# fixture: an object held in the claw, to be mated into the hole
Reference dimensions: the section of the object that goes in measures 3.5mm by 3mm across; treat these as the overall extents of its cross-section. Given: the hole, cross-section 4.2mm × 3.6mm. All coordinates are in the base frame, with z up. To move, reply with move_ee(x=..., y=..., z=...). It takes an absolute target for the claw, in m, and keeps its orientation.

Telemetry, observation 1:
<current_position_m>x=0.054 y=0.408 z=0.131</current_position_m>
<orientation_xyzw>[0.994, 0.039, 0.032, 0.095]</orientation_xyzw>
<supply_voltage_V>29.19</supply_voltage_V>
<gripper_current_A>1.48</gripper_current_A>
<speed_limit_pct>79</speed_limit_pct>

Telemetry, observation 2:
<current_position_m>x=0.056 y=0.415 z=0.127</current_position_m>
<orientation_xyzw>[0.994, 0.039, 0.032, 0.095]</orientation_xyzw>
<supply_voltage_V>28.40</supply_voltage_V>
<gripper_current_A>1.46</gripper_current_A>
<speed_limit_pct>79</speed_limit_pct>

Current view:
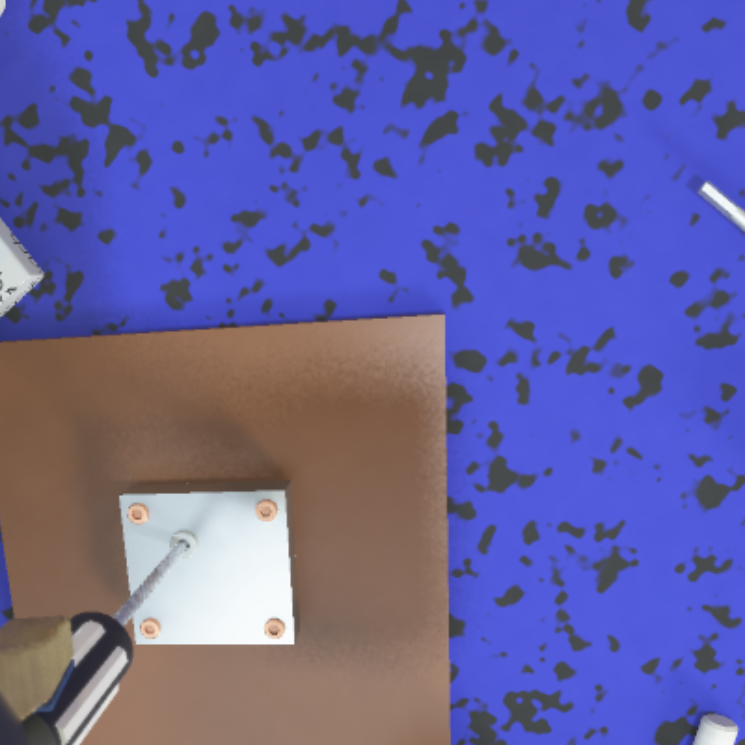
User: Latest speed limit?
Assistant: 79%
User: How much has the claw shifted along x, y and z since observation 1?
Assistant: x=0.002 y=0.007 z=-0.004
